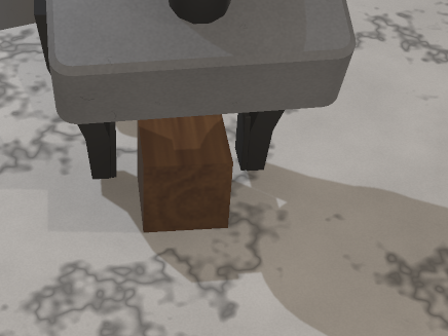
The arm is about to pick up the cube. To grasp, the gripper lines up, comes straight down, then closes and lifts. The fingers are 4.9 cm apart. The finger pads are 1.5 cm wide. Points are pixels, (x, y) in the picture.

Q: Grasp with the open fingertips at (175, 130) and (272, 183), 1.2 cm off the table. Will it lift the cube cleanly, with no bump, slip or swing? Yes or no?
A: No
